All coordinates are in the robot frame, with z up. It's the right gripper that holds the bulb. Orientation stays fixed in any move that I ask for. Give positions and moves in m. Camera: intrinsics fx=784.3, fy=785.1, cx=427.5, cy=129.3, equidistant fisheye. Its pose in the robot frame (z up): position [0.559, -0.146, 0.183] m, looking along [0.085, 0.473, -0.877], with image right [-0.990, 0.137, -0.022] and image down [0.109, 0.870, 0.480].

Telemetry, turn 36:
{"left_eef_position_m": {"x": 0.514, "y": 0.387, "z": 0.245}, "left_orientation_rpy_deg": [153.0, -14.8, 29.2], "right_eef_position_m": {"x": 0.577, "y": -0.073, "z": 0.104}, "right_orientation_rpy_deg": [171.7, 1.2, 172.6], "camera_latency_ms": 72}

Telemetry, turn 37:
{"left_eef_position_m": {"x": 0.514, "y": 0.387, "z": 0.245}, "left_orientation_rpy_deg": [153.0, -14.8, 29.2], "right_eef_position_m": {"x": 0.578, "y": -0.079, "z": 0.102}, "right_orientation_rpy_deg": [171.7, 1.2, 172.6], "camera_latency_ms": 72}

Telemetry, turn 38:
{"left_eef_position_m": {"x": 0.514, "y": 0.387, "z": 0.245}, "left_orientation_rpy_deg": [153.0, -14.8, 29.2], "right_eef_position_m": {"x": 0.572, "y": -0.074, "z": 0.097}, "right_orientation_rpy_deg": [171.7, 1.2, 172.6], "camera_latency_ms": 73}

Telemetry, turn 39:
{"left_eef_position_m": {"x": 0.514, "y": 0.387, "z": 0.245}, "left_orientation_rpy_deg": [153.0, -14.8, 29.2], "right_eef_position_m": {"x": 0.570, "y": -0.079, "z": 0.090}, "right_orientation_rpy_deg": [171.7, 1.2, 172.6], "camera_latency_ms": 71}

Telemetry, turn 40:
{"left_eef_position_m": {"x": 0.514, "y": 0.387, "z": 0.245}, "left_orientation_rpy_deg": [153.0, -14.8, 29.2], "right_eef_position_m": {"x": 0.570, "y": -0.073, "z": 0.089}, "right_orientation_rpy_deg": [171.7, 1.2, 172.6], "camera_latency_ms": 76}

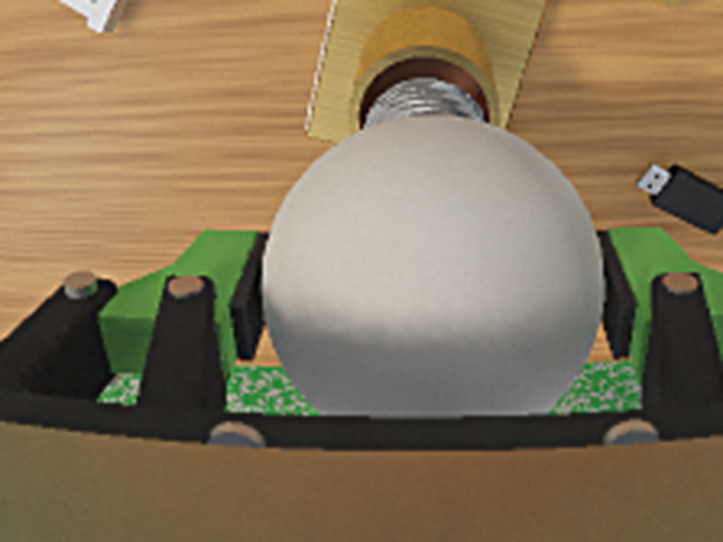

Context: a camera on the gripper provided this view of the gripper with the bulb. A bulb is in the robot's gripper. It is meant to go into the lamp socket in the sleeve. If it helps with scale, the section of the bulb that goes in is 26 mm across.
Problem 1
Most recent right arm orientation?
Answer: [171.7, 1.2, 172.6]
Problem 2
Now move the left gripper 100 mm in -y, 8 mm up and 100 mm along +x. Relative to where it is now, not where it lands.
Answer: {"x": 0.100, "y": -0.100, "z": 0.008}
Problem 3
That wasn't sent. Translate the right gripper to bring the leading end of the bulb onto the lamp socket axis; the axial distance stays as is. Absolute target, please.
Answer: {"x": 0.570, "y": -0.075, "z": 0.089}
